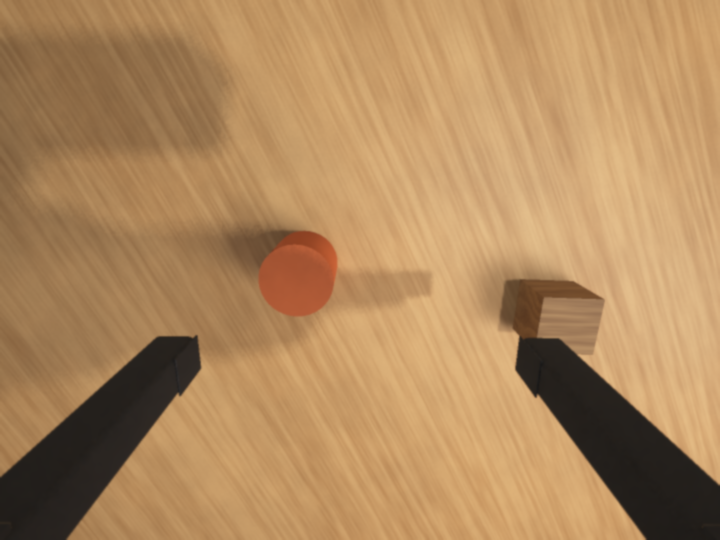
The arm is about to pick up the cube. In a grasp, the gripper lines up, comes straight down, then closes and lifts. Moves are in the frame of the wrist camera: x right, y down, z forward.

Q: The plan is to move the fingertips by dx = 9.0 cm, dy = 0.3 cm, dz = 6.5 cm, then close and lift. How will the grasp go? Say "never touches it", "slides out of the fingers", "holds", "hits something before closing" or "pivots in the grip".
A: holds

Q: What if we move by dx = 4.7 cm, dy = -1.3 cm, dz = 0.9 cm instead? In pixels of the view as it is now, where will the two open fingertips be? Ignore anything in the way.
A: (351, 308) and (646, 309)

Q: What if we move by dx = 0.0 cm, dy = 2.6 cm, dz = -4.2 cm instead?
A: (118, 520) and (595, 521)

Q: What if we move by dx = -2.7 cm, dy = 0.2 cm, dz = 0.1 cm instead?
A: (113, 356) and (429, 357)

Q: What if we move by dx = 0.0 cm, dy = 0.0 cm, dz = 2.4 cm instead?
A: (225, 338) and (491, 339)
